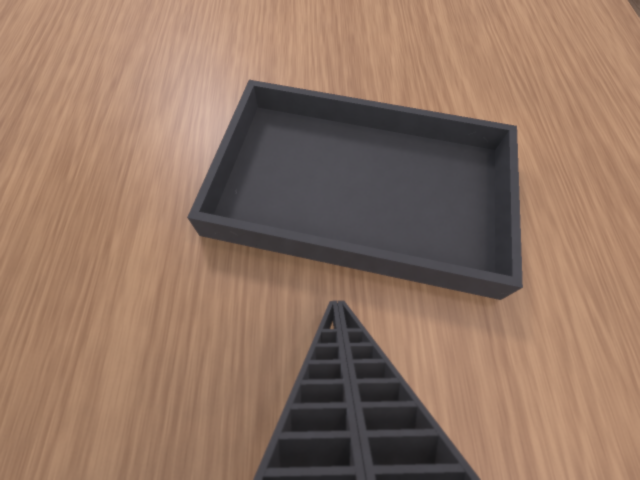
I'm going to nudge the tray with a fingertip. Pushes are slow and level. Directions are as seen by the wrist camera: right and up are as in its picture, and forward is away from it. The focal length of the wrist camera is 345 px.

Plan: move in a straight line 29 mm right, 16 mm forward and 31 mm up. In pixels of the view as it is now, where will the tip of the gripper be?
(398, 234)

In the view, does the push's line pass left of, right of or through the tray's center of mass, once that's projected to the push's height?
Right of it

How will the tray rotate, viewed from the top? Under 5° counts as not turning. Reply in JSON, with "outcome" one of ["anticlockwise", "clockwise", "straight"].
{"outcome": "anticlockwise"}

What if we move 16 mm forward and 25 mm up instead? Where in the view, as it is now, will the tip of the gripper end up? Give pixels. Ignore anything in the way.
(335, 248)

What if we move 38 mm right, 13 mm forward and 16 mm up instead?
(419, 269)
